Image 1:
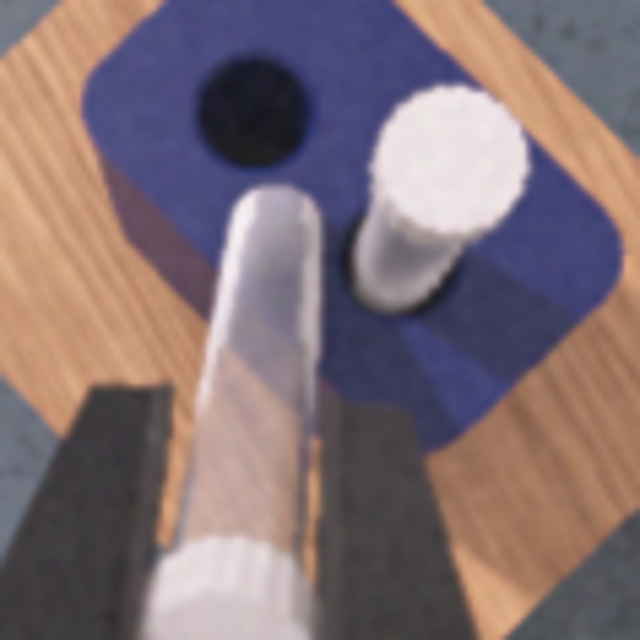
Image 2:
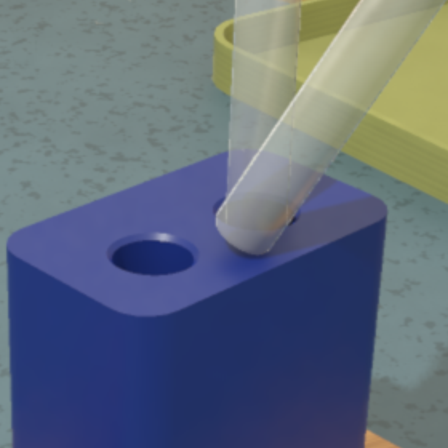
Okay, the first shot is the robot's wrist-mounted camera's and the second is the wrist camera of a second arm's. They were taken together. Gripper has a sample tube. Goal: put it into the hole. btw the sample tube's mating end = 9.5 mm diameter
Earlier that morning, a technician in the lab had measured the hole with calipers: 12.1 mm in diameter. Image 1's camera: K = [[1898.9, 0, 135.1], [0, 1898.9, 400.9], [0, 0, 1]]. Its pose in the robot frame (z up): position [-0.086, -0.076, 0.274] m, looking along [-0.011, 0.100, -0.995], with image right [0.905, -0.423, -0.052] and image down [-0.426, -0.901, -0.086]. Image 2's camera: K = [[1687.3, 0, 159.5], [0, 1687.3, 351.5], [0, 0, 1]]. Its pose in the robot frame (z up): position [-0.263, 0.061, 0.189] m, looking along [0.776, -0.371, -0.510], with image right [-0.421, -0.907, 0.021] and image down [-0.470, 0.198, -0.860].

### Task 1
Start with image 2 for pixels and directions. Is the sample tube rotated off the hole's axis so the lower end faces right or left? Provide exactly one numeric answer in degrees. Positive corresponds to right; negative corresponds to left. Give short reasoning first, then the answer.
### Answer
Lower end at (240, 235)
30 mm back along its center line: (352, 73)
If it were straight, that would be at (250, 41)
The difference has a component of 103.8 px right
At about 7.24 px/mm, that's 103.8 / 7.24 = 14.3 mm
Its tail end leans asin(14.3 / 30) = 28° that way, so its lower end points left
Final answer: -28

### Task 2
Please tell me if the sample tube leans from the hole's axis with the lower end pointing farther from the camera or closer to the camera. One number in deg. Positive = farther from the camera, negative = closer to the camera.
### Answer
3

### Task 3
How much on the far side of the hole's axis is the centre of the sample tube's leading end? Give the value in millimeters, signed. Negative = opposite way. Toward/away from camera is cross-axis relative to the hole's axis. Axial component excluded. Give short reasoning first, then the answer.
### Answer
Image 2: lower end at (240, 235), hole at (153, 253)
Image 1: lower end at (276, 226), hole at (255, 111)
Let g be the gap along the axis, d the offset away from image 2's camera, and s the offset to the right in image 2
s ≈ 12.8 mm
In image 2 it looks 3.0 mm out along the axis: 0.89 g + 0.46 d - 0.01 s = 3.0
In image 1 it looks 2.8 mm across the axis (right is positive): 1.0 d + 0.02 s = 2.8
Solving: g = 2.2 mm, d = 2.5 mm
Final answer: 2.5

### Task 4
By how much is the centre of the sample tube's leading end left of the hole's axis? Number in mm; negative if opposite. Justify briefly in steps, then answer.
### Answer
Lower end at (240, 235), hole at (153, 253)
Gap along the axis ≈ 2.2 mm
Pushed straight in, it lands at (240, 248)
Its miss has a component of 86.7 px right
Scale that way ≈ 6.79 px/mm
Offset = 86.7 / 6.79 = 12.8 mm
Final answer: -12.8
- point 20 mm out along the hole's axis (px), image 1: (257, 62)
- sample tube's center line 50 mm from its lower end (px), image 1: (253, 422)
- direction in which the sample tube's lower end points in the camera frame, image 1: [0.11, -0.40, 0.91]
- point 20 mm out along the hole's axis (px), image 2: (155, 127)
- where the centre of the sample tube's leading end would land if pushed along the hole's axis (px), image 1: (276, 230)

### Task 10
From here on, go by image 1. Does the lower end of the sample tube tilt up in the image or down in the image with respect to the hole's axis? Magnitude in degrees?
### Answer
up, 28 deg

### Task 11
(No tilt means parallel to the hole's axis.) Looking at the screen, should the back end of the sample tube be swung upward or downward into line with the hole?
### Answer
upward
